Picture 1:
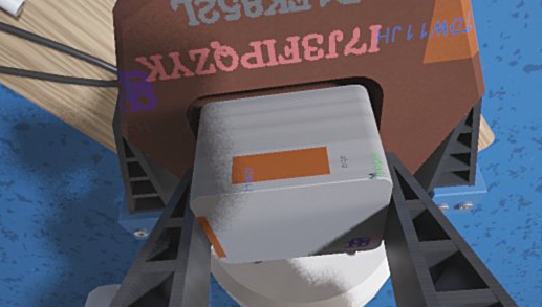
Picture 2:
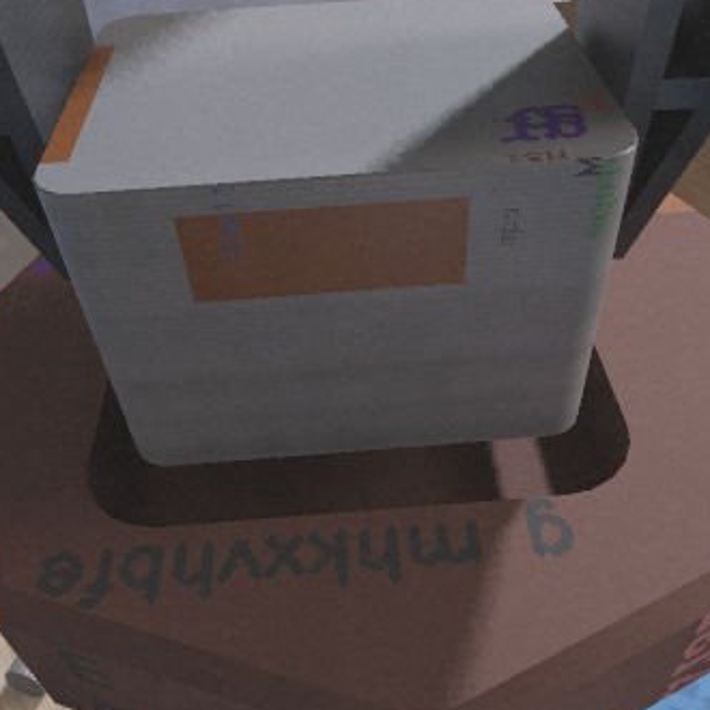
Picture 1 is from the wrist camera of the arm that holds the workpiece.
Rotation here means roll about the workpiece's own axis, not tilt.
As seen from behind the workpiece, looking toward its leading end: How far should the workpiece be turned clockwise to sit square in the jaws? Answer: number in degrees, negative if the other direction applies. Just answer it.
3
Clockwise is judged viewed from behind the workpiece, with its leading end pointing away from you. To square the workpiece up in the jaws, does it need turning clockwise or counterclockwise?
Clockwise
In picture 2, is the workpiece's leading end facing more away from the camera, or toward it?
Away
